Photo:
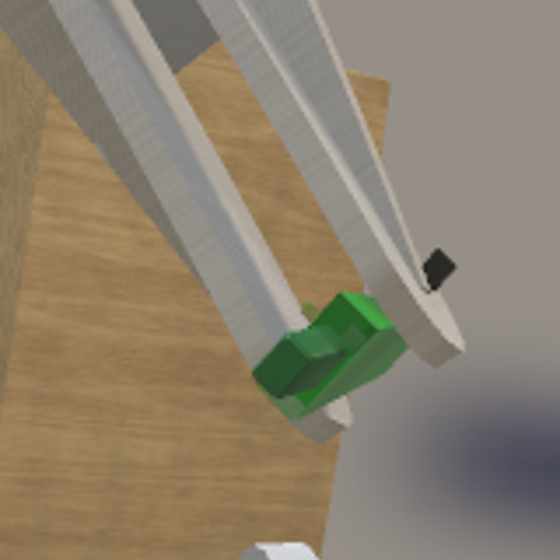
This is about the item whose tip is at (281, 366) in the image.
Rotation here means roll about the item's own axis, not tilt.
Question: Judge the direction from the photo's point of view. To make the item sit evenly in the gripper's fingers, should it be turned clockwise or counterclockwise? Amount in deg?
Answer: Clockwise, 14°
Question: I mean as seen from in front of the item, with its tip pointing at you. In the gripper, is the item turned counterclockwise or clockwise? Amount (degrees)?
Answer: Counterclockwise, 14°
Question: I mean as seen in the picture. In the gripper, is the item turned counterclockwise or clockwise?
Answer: Counterclockwise
